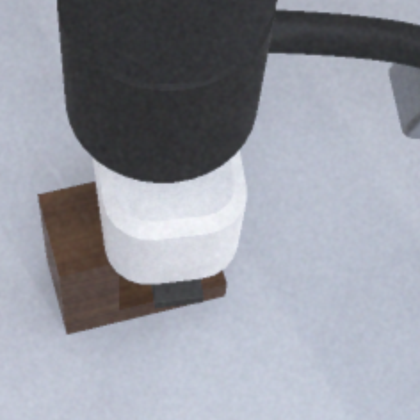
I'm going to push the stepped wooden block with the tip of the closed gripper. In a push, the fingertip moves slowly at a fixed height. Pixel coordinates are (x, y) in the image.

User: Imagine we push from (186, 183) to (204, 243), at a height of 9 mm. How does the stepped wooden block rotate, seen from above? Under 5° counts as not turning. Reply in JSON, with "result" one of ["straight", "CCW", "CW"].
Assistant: {"result": "CW"}
